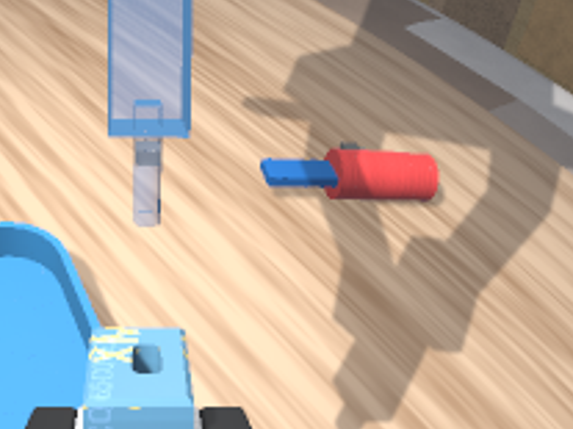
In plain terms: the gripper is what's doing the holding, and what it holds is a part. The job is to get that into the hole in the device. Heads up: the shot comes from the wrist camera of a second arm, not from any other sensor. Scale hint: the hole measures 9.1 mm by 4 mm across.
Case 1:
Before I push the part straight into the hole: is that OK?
No. Shift the part 2 mm further from the camera. Then slide it straight in.

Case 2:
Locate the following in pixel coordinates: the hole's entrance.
(146,358)

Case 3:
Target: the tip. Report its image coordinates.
(147,218)

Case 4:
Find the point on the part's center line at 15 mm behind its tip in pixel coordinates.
(148,98)

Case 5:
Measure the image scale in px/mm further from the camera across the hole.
3.3

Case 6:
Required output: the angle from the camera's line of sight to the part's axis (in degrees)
75.0

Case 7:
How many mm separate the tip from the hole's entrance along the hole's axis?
21 mm

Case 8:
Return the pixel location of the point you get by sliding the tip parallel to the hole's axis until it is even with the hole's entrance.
(146,366)
